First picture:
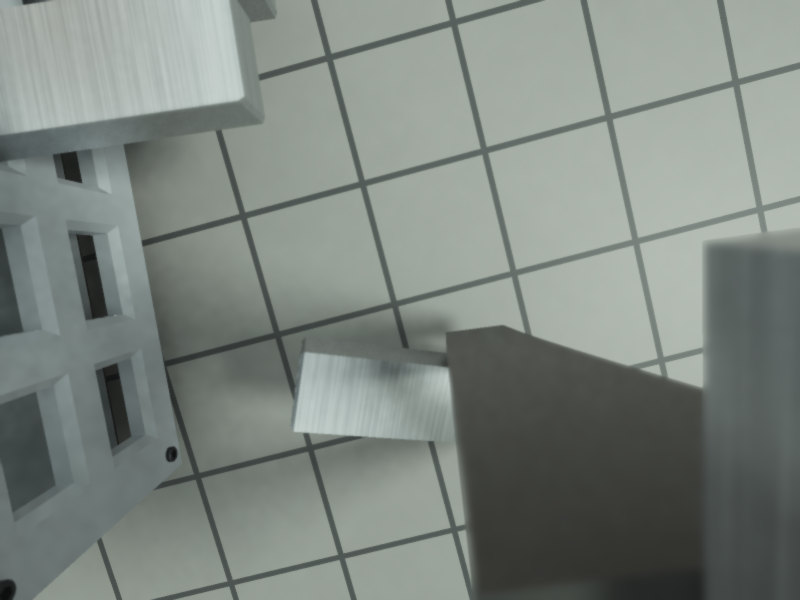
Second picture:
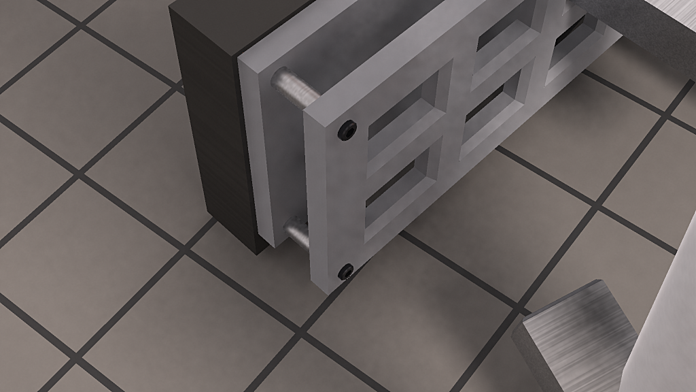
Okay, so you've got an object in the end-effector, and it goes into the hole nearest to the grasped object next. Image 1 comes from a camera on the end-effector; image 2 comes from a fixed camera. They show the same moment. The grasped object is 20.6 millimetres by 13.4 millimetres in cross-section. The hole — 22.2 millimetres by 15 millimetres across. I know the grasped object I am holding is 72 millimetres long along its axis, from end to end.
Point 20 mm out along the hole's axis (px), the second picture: [466, 240]
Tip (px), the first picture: [296, 382]
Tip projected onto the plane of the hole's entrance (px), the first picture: [125, 404]
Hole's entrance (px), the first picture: [128, 404]
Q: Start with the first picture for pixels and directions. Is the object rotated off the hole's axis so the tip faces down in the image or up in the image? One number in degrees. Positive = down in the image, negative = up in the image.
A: -13
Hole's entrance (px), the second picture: [403, 190]
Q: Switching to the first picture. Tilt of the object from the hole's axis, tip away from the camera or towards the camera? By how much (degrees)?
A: 16° towards
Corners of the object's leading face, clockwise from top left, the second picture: [523, 317], [596, 279], [582, 293], [512, 330]
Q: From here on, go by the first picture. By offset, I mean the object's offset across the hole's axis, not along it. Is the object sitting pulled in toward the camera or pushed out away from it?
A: Pulled in toward the camera, 1.2 mm.
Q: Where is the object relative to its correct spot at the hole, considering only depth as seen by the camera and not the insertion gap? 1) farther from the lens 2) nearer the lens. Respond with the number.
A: 2
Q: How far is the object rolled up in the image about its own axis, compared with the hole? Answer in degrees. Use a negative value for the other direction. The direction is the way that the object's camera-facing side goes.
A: -6
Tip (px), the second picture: [553, 305]
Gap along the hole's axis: 45.0 mm
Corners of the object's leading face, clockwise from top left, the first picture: [301, 340], [300, 354], [290, 426], [292, 406]
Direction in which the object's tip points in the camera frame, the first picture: [-0.97, -0.13, -0.21]
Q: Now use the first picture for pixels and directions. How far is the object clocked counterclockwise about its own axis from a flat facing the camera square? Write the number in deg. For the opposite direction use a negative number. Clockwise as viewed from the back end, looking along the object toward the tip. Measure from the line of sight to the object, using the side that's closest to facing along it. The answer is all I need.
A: 21
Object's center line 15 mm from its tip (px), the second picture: [590, 365]
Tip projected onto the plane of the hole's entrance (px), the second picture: [404, 186]
